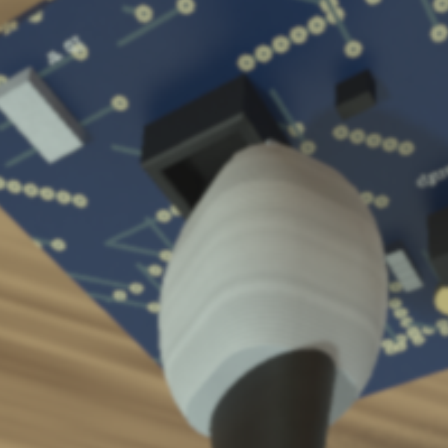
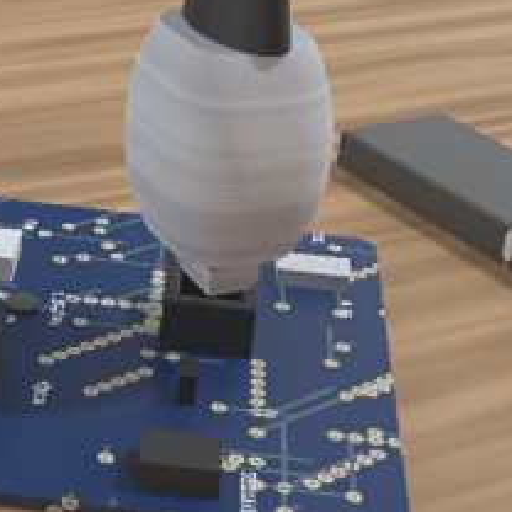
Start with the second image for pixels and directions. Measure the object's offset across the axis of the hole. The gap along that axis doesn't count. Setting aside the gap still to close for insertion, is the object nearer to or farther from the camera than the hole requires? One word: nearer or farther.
nearer
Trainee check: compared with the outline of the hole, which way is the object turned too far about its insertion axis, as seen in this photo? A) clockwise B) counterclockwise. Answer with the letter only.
B
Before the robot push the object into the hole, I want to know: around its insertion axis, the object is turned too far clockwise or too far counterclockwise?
Too far counterclockwise
